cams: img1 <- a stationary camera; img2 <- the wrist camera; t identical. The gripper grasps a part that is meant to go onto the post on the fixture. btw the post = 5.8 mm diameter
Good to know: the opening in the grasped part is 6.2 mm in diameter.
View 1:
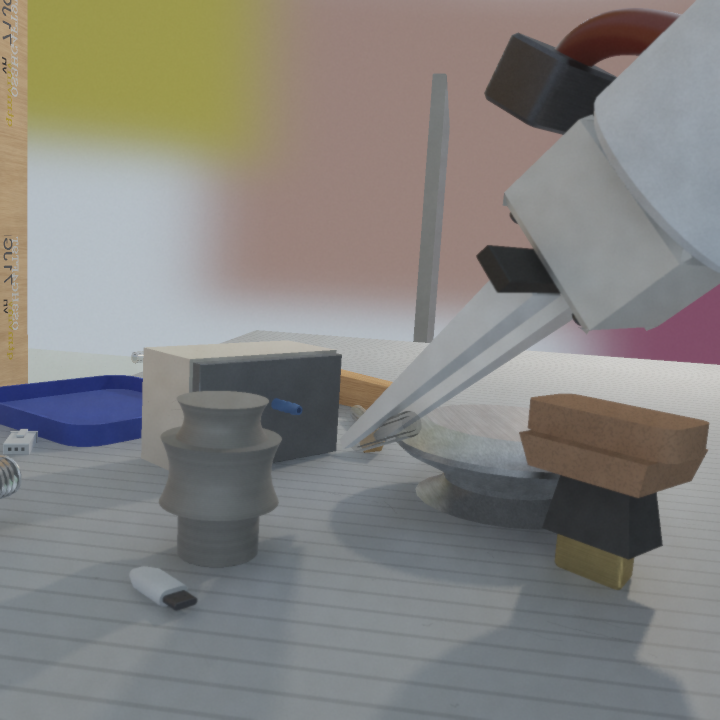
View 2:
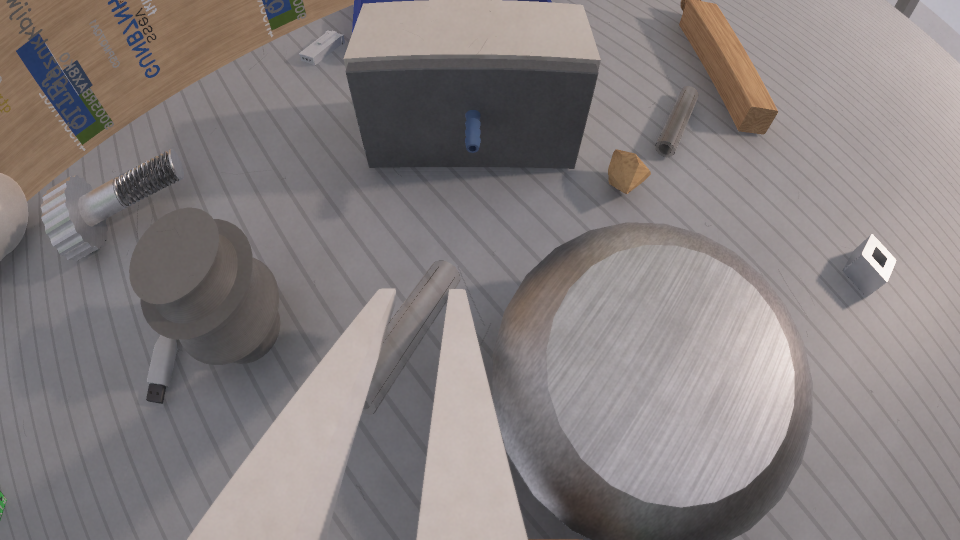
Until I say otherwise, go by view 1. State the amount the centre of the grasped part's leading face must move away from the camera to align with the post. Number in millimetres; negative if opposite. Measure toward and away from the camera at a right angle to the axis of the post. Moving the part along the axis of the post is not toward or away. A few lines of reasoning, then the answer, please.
View 1: leading end at (358, 440), post at (299, 410)
View 2: leading end at (445, 273), post at (472, 148)
Let g be the gap along the axis, d the offset away from view 1's camera, and s the offset downward in view 1
s ≈ 5.4 mm
In view 1 it looks 28.4 mm out along the axis: 0.68 g + 0.73 d - 0.01 s = 28.4
In view 2 it looks -7.9 mm across the axis (right is positive): 0.95 d - 0.31 s = -7.9
Solving: g = 48.9 mm, d = -6.6 mm
Answer: 6.6

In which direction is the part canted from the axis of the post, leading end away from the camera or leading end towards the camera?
Away

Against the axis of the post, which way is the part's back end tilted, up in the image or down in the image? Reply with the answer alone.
Up
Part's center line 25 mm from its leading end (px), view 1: (381, 433)
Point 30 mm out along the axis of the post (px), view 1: (341, 422)
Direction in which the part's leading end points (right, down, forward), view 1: [-0.37, 0.20, 0.91]
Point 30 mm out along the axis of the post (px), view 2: (472, 216)
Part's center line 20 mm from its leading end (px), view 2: (416, 315)
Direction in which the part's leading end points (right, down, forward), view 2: [0.36, -0.58, 0.73]
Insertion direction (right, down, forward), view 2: [0.00, -0.88, 0.48]
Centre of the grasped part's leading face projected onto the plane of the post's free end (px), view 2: (450, 154)
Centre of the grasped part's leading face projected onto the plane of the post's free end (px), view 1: (286, 418)

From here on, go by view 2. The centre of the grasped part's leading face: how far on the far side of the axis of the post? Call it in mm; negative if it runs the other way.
3.3

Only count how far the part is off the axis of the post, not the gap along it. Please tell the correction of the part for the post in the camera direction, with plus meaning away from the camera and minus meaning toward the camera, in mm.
-3.3 mm

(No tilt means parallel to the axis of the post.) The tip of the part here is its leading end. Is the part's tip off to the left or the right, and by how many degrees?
The right, 22°

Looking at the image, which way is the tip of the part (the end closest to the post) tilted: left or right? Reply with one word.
right
